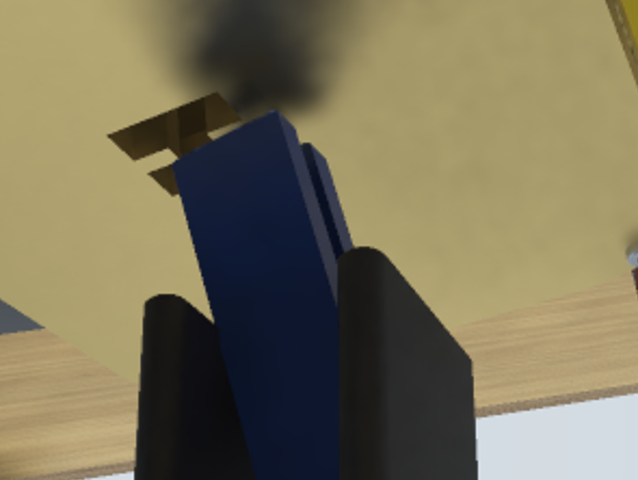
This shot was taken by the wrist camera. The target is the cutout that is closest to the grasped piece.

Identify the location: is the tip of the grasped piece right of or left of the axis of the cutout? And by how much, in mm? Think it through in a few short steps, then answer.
Leading end at (248, 154), cutout at (193, 147)
Gap along the axis ≈ 3.6 mm
Pushed straight in, it lands at (246, 122)
Its miss has a component of 54.4 px right
Scale that way ≈ 10.64 px/mm
Offset = 54.4 / 10.64 = 5.1 mm
Answer: Right, 5.1 mm

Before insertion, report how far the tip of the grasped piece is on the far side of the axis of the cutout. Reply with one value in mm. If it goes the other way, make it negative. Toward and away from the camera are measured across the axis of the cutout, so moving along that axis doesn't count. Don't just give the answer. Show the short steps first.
Leading end at (248, 154), cutout at (193, 147)
Gap along the axis ≈ 3.6 mm
Pushed straight in, it lands at (246, 122)
Its miss has a component of 20.8 px closer to the camera
Scale that way ≈ 6.55 px/mm
Offset = 20.8 / 6.55 = 3.2 mm
Answer: -3.2

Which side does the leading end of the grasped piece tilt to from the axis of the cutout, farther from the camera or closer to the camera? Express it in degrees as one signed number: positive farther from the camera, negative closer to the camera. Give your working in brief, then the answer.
If it were straight, the grasped piece would be seen about 54° from end-on
It's seen about 59° from end-on
Its rear end leans 59 - 54 = 5° farther from the camera, so its leading end points closer to the camera
Answer: -5

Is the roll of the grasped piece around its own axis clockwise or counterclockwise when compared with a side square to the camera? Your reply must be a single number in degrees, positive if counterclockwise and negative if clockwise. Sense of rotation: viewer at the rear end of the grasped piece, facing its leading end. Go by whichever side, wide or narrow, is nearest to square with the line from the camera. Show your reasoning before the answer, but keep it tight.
Across its leading end, its midline runs from (205, 176) to (293, 132)
Square to the camera, that would run from (199, 169) to (298, 140)
So it's rolled about 19° counterclockwise
Answer: 19

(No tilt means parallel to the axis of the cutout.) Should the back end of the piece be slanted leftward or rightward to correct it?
It should be slanted leftward.

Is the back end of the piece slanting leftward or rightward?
It slants rightward.
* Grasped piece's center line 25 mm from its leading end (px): (320, 400)
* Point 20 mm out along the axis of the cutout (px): (206, 332)
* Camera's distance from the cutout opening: 12.3 cm
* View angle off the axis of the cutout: 54°
